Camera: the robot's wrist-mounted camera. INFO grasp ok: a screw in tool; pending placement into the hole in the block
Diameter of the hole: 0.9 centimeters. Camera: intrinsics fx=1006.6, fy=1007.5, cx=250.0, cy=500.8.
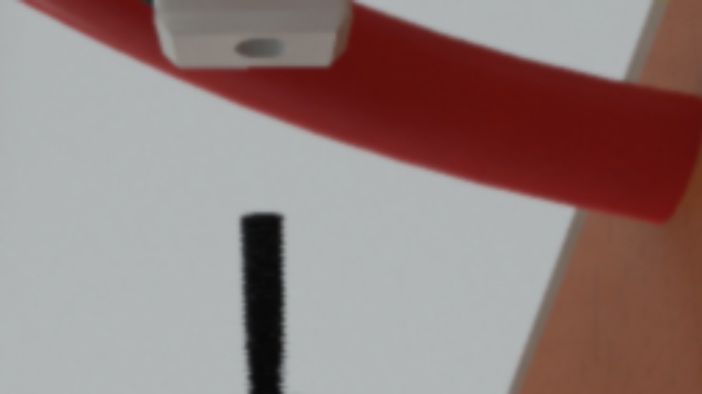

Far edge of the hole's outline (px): [261, 58]
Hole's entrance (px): [261, 48]
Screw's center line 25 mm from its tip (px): [265, 365]
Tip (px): [261, 216]
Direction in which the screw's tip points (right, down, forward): [-0.02, -1.00, -0.08]

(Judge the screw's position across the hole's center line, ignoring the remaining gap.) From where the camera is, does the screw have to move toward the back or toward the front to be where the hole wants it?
front

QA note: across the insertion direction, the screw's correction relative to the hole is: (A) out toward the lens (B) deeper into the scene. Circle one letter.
A
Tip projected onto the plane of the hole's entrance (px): [260, 57]
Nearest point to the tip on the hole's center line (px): [263, 211]
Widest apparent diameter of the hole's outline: 55 px
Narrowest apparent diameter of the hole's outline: 20 px
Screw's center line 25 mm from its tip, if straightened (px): [263, 365]
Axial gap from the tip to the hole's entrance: 25.9 mm
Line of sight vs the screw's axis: 79 deg
